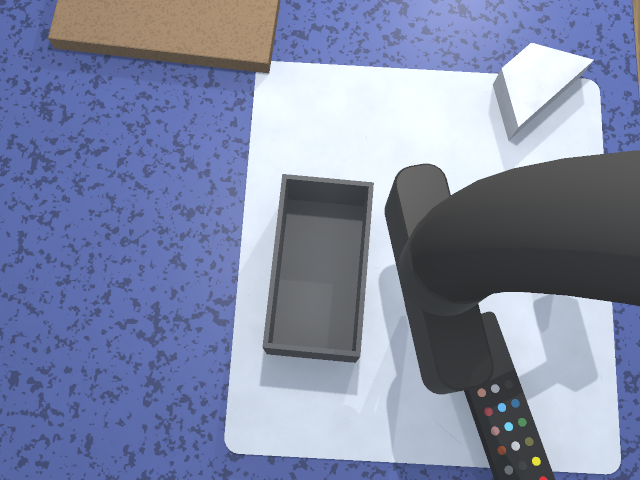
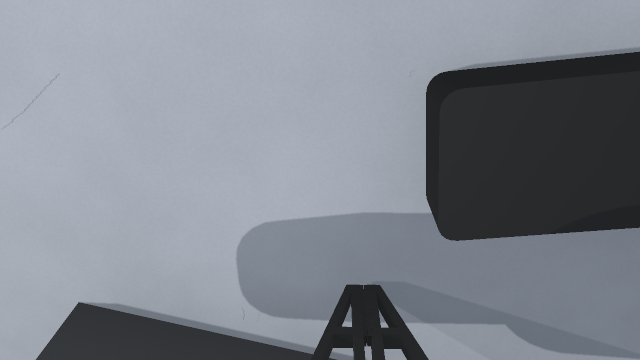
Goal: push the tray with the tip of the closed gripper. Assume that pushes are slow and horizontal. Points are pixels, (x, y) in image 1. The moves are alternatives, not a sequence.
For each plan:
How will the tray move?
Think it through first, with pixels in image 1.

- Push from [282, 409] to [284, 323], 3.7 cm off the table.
Center of mass: [319, 271]
Looking along the push, its line passes 2.9 cm left of the center of mass.
Pushing on the left turns it clockwise.
Answer: It slides, and turns clockwise by about 10° (seen from above).

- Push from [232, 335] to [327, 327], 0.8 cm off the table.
Center of mass: [319, 271]
Looking along the push, its line passes 4.7 cm right of the center of mass.
Pushing on the right turns it counterclockwise.
Answer: It slides, and turns counterclockwise by about 35° (seen from above).

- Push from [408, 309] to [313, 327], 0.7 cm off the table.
Center of mass: [319, 271]
Looking along the push, its line passes 4.5 cm left of the center of mass.
Pushing on the left turns it clockwise.
Answer: It slides, and turns clockwise by about 30° (seen from above).

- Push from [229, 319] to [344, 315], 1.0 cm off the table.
Center of mass: [319, 271]
Looking along the push, its line passes 3.7 cm right of the center of mass.
Pushing on the right turns it counterclockwise.
Answer: It slides, and turns counterclockwise by about 40° (seen from above).

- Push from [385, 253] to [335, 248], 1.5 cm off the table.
Center of mass: [319, 271]
Looking along the push, its line passes 2.3 cm right of the center of mass.
Pushing on the right turns it counterclockwise.
Answer: It slides, and turns counterclockwise by about 20° (seen from above).

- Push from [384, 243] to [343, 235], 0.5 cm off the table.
Center of mass: [319, 271]
Looking along the push, its line passes 4.1 cm right of the center of mass.
Pushing on the right turns it counterclockwise.
Answer: It slides, and turns counterclockwise by about 15° (seen from above).
